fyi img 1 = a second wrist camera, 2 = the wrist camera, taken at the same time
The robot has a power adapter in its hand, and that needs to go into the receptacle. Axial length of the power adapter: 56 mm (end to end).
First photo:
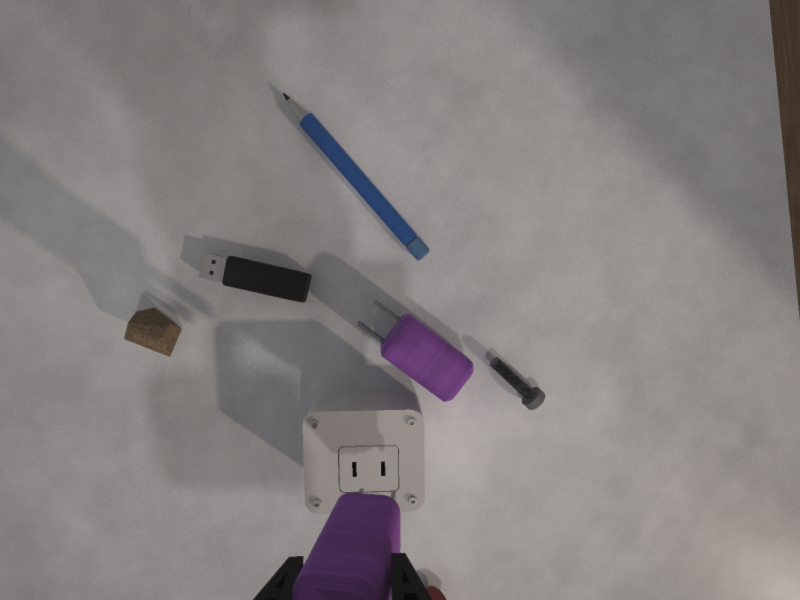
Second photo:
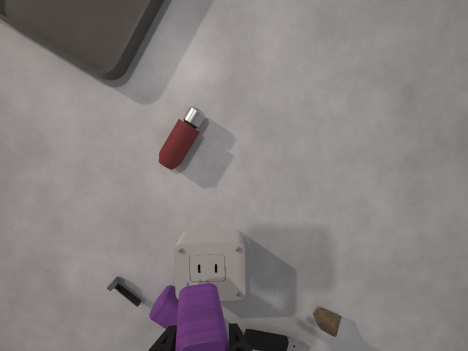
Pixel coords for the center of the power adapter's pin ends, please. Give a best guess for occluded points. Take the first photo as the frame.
[378, 497]
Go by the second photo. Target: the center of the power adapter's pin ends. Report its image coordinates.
[197, 285]
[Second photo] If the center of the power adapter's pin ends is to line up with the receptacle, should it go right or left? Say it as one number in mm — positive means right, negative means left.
4.7
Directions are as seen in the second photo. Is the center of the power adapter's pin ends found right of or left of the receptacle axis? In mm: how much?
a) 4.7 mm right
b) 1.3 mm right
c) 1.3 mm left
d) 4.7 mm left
d
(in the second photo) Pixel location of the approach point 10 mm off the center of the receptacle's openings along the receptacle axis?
[206, 276]
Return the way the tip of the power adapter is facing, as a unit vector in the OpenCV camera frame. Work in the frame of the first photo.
[0.14, -0.07, 0.99]
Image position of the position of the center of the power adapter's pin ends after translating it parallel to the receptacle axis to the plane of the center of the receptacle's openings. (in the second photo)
[201, 268]
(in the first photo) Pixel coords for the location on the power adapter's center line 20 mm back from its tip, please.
[366, 531]
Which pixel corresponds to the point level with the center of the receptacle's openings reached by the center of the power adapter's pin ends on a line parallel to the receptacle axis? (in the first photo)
[379, 469]
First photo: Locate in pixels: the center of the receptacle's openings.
[368, 469]
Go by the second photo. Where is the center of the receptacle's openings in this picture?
[207, 268]
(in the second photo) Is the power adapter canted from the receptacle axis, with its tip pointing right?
No
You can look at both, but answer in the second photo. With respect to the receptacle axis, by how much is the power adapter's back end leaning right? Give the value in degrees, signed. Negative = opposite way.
10
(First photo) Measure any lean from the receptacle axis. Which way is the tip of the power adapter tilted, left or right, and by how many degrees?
Right, 10 degrees
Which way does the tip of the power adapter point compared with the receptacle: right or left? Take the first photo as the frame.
Right
